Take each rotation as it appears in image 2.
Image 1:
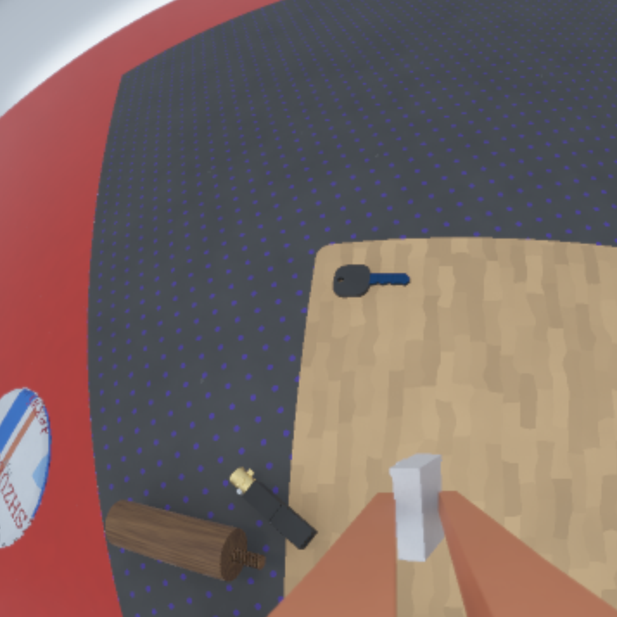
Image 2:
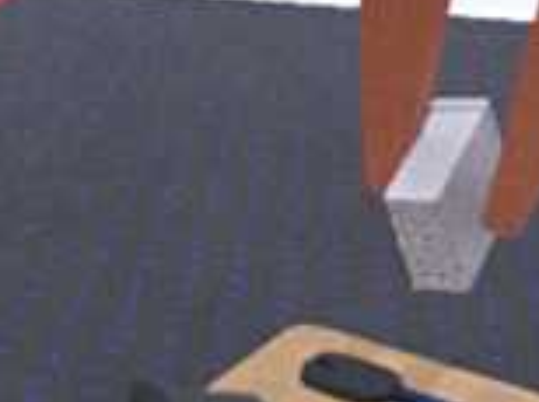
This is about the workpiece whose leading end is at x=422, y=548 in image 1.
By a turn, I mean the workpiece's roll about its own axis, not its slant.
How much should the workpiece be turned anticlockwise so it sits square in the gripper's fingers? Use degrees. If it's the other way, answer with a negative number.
-22
